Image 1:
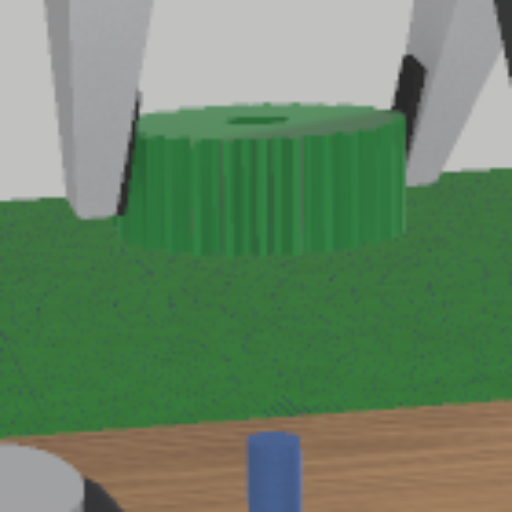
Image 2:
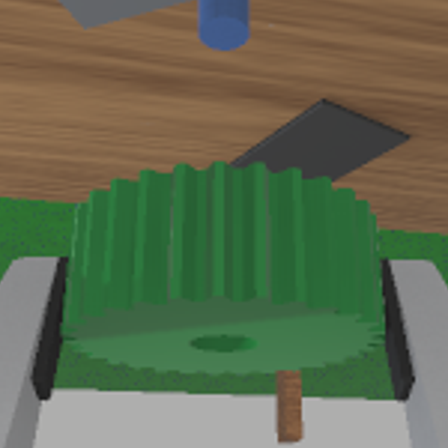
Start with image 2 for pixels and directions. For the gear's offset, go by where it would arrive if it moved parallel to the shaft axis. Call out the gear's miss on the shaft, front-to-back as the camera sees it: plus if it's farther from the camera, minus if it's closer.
+4.4 mm
